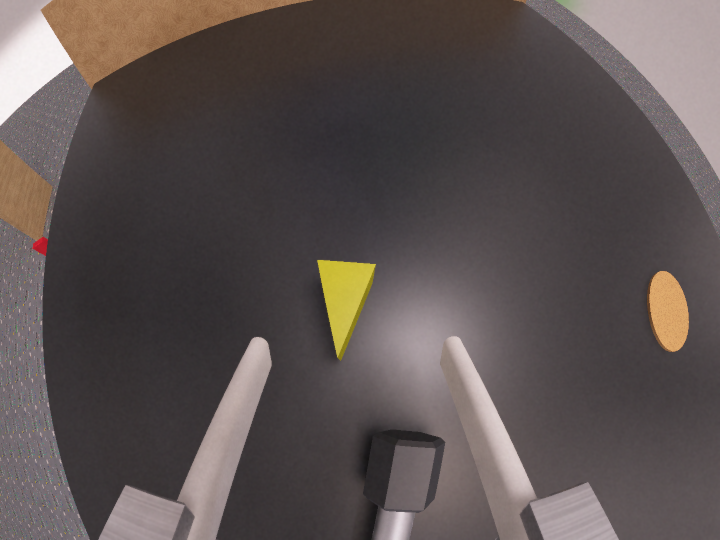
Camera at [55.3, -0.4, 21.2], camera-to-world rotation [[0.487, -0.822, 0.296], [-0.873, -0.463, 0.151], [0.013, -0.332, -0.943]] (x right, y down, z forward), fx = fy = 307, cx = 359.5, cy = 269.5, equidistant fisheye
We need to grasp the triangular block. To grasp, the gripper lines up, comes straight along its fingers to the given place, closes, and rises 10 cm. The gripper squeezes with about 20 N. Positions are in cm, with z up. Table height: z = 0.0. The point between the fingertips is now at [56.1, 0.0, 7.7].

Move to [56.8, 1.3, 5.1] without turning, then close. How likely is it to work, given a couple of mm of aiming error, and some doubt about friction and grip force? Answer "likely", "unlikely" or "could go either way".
unlikely
